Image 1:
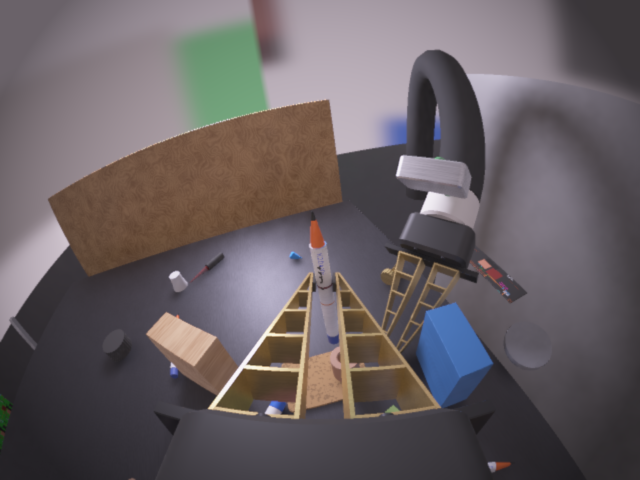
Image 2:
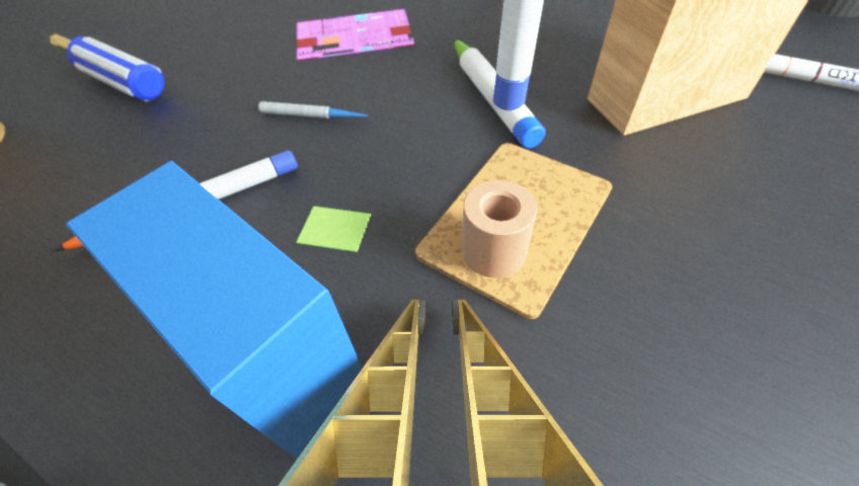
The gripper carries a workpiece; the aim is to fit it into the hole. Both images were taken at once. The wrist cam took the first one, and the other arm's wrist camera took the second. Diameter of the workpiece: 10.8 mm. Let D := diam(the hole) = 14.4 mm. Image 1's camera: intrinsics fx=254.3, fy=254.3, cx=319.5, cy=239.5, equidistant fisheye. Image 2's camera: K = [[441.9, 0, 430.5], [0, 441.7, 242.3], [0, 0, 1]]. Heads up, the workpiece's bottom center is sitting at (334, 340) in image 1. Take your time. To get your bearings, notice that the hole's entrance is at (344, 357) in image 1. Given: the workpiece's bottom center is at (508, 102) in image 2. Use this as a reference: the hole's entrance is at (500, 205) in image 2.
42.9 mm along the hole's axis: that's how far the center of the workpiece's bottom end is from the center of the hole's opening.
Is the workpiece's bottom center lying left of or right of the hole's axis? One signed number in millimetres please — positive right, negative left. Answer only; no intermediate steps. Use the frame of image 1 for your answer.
-6.7
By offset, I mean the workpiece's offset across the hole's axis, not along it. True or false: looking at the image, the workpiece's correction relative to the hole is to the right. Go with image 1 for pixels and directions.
True
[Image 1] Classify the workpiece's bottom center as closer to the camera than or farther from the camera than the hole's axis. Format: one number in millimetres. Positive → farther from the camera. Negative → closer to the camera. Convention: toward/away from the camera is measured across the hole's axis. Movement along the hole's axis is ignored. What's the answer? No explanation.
-6.1
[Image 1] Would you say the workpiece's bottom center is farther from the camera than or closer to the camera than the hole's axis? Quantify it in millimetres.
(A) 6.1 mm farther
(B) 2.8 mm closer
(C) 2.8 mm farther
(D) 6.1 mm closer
D
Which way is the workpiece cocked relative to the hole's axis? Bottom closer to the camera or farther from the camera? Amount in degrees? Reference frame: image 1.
1.6° closer
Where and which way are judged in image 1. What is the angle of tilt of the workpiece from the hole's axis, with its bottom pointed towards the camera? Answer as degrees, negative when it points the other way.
+1.6
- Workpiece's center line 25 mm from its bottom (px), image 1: (331, 322)
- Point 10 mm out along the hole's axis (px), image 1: (343, 352)
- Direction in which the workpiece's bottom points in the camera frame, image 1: [0.14, 0.85, 0.51]
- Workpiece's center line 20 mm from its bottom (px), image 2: (516, 48)
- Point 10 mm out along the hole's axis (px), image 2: (502, 188)
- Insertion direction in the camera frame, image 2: [0.04, 0.60, 0.80]
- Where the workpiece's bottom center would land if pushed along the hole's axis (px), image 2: (498, 189)
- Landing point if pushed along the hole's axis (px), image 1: (338, 363)
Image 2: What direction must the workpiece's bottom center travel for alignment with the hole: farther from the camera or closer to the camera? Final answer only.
Closer
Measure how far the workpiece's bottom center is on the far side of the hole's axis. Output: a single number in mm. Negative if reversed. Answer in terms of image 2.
+8.9
